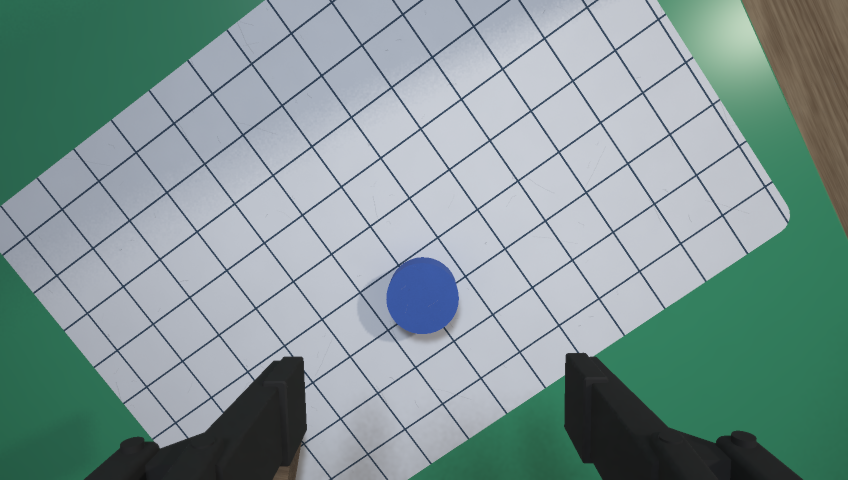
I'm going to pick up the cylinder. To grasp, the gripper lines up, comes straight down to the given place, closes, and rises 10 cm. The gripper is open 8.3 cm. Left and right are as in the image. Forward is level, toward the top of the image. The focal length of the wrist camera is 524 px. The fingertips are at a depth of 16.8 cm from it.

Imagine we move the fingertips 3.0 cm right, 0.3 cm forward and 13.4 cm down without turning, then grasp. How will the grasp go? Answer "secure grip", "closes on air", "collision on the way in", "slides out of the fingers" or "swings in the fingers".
collision on the way in

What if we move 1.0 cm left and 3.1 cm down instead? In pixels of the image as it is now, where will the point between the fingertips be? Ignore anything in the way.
[408, 358]

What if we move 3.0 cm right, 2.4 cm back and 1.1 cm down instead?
[520, 445]

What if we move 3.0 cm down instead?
[434, 360]

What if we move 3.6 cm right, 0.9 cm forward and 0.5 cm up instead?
[550, 372]

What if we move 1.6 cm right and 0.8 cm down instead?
[481, 382]

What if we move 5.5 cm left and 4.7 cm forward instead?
[256, 246]

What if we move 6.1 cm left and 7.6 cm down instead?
[303, 324]

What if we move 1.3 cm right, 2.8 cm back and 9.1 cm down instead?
[459, 370]
